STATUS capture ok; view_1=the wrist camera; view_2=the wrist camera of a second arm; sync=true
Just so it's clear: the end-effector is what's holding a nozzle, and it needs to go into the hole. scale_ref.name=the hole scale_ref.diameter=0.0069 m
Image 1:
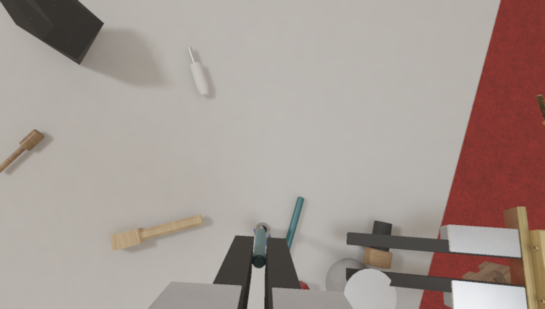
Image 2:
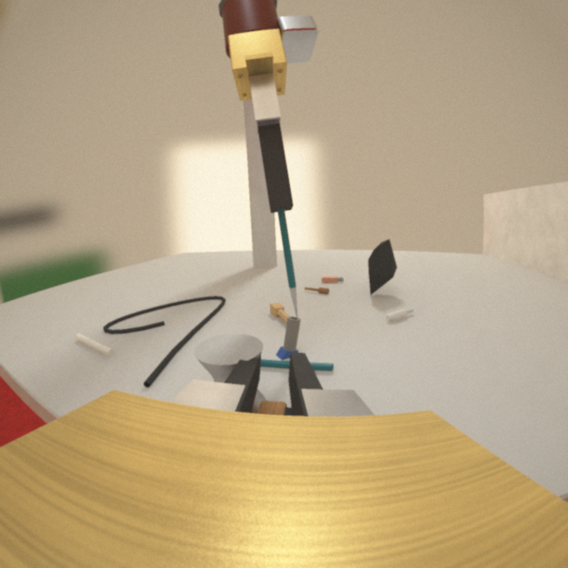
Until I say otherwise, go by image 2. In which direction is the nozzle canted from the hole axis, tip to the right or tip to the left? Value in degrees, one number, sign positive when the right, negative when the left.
+16
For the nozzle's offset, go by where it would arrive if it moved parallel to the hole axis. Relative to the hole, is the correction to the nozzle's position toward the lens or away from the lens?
Toward the lens
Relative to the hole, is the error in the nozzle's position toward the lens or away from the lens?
Away from the lens
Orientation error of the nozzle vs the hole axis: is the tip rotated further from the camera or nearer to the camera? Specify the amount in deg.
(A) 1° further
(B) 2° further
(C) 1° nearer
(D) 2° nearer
B
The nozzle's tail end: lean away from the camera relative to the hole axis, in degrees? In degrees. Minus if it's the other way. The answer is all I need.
-2
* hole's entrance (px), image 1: [262, 229]
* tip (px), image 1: [261, 226]
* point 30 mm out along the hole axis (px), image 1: [262, 224]
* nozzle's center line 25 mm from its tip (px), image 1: [261, 232]
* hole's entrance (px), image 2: [294, 318]
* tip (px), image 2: [297, 316]
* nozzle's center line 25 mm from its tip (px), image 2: [292, 289]
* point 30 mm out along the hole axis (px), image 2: [299, 284]
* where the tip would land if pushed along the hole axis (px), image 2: [296, 318]
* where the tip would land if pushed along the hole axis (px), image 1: [261, 226]
